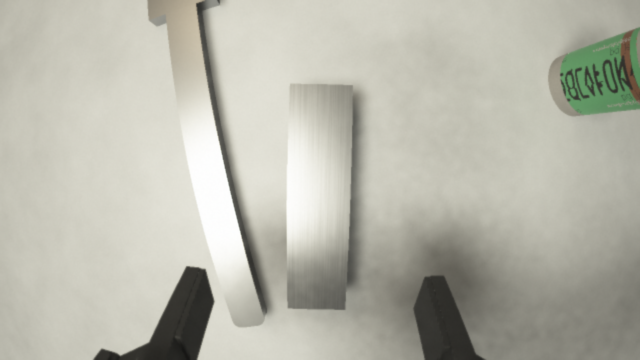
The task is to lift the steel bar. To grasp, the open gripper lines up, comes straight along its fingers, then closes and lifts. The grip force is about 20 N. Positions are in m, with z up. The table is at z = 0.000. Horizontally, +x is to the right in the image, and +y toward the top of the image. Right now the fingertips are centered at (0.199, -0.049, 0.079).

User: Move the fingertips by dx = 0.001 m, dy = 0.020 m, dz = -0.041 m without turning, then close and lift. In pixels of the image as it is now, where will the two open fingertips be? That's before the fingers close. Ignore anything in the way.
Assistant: (235, 218) and (401, 225)

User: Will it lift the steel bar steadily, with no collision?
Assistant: No

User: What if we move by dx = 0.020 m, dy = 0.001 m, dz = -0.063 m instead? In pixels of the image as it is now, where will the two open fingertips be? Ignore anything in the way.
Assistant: (277, 243) and (420, 247)

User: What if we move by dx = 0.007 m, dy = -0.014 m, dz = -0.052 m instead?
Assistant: (251, 273) and (402, 277)

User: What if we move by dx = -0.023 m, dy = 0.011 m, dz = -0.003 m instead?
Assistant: (161, 253) and (362, 267)

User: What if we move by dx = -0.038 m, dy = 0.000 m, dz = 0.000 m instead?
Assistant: (133, 277) and (327, 296)
